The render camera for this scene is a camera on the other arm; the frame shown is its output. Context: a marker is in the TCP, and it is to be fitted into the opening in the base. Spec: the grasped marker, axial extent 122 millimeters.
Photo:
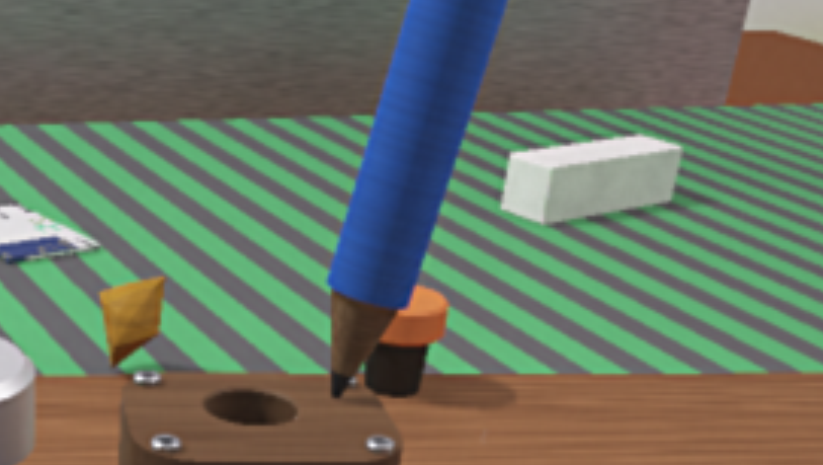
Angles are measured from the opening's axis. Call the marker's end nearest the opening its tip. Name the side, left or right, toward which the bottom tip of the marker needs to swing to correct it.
right

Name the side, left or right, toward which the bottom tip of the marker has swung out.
left

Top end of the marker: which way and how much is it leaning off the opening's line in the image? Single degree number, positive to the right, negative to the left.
10°

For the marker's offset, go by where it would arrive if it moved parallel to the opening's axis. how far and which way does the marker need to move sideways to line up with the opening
15.4 mm left

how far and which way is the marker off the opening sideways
15.4 mm right

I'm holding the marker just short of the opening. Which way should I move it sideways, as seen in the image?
Left.

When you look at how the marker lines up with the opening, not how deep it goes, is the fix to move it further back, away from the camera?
No

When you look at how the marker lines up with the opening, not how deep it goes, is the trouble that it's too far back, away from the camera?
Yes

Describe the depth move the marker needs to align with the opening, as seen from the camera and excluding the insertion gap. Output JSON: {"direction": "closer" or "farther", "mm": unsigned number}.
{"direction": "closer", "mm": 7.5}

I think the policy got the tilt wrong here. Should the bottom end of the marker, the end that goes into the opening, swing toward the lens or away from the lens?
away
